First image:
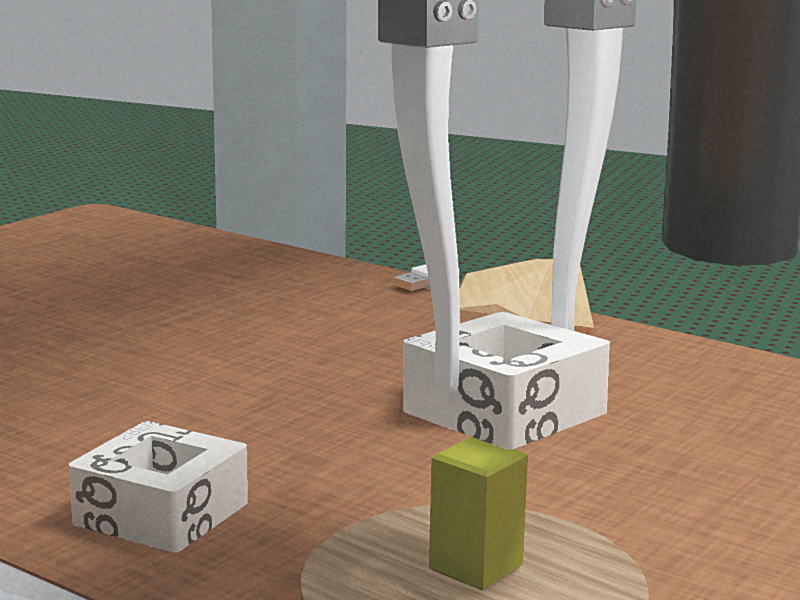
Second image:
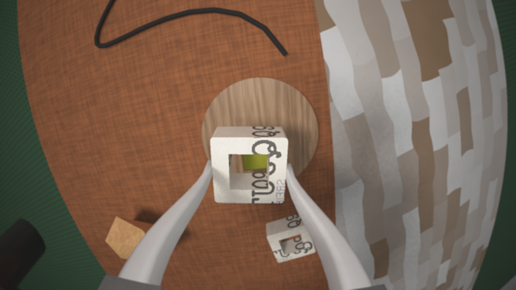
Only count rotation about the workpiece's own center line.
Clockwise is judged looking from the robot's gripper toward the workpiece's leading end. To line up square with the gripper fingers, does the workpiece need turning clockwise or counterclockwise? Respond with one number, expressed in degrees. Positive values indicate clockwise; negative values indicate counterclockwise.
2.2
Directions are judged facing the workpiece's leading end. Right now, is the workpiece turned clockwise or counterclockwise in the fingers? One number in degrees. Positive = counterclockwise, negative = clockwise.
-2.2
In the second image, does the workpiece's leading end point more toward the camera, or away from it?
away
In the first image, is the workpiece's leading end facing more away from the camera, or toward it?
away
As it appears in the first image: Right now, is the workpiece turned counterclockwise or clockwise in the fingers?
counterclockwise
